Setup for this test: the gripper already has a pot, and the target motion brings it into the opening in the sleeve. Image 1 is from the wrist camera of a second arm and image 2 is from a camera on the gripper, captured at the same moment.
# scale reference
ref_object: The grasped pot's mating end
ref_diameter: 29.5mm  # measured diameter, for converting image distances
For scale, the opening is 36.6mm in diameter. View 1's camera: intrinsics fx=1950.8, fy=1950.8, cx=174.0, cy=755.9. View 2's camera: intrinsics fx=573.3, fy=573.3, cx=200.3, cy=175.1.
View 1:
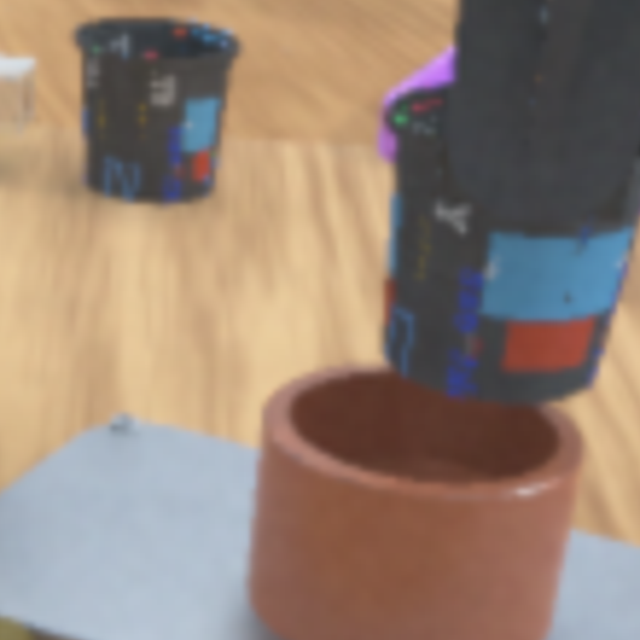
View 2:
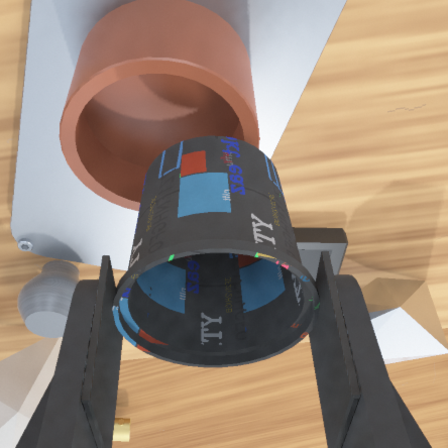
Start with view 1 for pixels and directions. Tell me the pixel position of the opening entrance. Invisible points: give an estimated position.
[423, 424]
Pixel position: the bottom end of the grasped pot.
[488, 359]
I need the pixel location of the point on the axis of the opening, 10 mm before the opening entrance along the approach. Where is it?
[434, 353]
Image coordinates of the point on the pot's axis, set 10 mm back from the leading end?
[500, 289]
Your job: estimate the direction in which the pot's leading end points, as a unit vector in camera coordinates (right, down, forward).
[-0.07, 0.83, 0.55]
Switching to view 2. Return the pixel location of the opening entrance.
[160, 145]
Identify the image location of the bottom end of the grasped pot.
[211, 188]
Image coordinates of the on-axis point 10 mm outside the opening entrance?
[158, 176]
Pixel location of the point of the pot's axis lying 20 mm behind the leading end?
[214, 260]
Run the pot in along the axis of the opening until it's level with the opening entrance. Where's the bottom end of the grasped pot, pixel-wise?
[211, 170]
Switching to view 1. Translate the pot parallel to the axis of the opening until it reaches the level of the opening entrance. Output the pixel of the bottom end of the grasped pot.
[482, 399]
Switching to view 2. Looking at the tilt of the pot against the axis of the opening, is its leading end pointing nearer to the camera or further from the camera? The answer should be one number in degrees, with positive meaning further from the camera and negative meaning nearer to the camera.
-0.5
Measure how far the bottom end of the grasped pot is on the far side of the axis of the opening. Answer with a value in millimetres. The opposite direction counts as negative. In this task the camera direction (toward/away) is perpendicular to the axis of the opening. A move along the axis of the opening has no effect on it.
7.0
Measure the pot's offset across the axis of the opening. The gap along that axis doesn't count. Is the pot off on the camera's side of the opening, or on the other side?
the other side
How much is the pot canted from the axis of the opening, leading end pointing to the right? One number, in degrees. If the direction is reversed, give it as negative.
-0.2
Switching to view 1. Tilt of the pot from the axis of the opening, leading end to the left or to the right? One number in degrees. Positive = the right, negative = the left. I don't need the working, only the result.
-0.5
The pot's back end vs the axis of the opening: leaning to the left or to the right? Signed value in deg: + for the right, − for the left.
0.5
